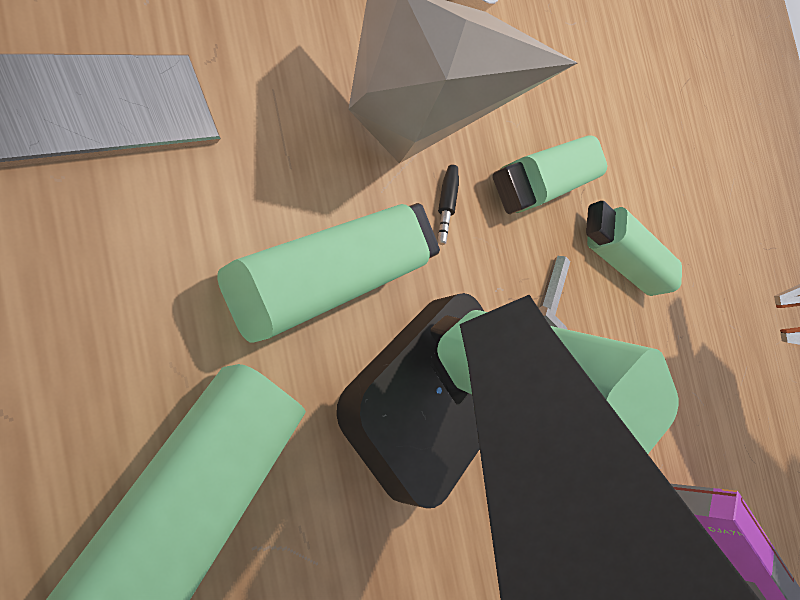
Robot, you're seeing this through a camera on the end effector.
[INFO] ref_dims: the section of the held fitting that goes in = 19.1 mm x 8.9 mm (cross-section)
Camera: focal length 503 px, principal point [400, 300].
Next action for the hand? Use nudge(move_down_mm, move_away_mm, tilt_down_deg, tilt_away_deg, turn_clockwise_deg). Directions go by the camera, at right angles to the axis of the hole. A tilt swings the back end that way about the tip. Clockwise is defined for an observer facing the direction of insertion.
nudge(10.7, 1.2, -16, 10, 3)

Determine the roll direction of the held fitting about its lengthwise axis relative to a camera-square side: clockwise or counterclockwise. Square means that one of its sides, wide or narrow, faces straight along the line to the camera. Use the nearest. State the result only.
clockwise
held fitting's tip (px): [449, 343]
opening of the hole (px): [451, 375]
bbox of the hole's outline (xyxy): [428, 343, 472, 407]
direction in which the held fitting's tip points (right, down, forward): [-0.50, -0.12, 0.86]
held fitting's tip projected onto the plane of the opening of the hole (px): [444, 343]
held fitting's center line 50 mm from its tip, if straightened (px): [584, 323]
